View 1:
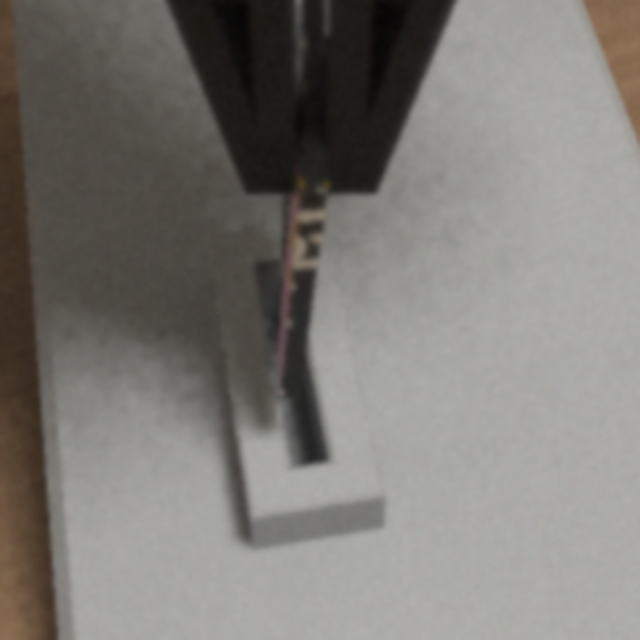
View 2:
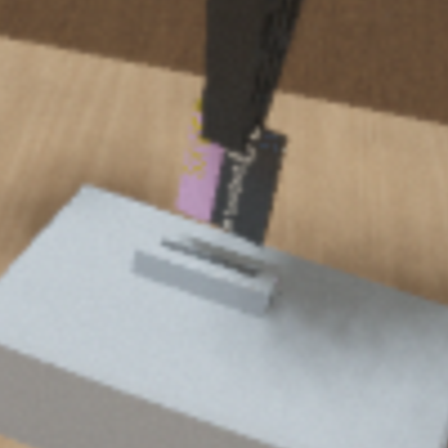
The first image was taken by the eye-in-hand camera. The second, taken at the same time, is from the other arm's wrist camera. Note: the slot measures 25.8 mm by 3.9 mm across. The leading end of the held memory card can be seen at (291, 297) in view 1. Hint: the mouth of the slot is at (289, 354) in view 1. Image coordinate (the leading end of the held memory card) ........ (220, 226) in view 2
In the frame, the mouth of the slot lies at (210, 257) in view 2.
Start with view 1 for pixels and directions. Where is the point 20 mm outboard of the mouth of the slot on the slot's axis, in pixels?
(282, 245)
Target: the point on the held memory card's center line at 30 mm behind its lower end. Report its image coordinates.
(312, 95)
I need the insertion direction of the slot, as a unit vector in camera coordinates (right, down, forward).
[0.02, 0.58, 0.81]
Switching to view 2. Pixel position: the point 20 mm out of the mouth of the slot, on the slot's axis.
(225, 189)
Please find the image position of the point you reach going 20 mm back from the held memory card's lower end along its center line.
(233, 160)
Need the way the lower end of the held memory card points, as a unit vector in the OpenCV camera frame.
[-0.12, 0.83, 0.54]
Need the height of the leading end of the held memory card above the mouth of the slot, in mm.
10 mm
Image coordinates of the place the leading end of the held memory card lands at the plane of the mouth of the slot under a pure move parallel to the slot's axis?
(212, 259)
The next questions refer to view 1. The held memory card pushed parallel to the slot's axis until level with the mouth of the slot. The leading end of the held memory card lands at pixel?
(294, 348)
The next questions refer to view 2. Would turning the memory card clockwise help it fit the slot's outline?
No.
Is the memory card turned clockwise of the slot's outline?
Yes.
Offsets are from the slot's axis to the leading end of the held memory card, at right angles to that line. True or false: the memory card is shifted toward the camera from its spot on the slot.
True
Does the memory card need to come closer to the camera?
No.
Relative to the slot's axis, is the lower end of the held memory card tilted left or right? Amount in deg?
Right, 1°
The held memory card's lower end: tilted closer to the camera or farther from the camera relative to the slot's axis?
Farther
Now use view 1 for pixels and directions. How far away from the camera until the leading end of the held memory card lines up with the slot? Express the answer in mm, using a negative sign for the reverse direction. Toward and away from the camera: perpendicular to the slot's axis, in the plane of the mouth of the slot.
-1
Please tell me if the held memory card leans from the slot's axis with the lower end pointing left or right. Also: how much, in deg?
Left, 5°
